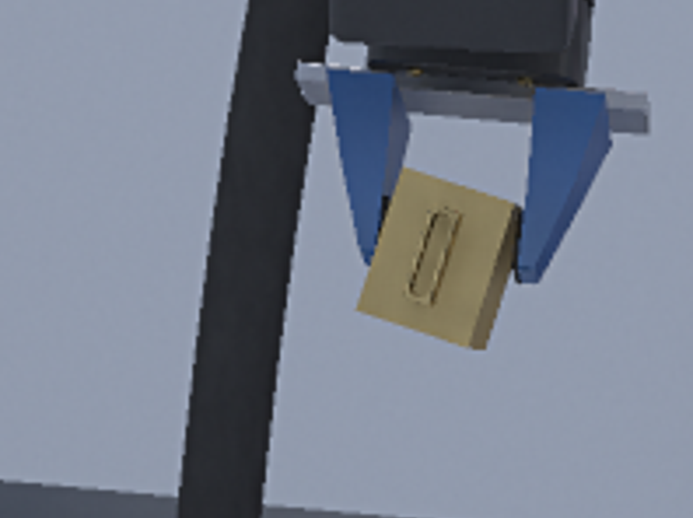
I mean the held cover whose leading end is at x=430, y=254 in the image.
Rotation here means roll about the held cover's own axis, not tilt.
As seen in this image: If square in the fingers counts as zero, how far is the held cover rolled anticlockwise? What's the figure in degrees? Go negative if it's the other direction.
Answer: -12
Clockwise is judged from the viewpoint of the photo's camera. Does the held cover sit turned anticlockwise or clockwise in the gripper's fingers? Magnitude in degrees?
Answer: clockwise, 12 degrees
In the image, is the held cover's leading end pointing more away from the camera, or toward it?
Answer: toward
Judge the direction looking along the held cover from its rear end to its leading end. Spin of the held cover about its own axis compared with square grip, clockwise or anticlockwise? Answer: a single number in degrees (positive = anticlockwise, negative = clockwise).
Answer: 12
